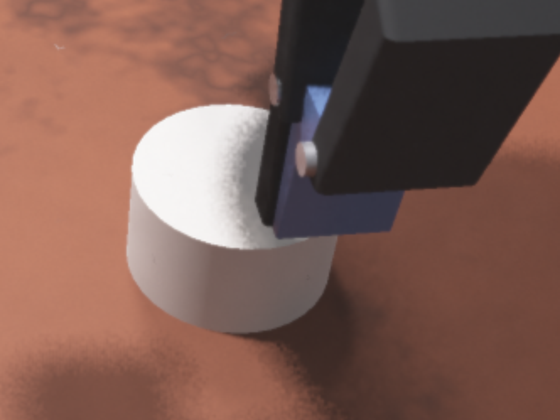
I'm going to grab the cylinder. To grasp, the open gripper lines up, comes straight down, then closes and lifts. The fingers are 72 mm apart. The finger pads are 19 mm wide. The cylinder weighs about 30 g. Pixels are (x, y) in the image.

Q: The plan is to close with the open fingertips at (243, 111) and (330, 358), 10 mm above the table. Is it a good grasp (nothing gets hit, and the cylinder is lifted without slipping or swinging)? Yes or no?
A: Yes
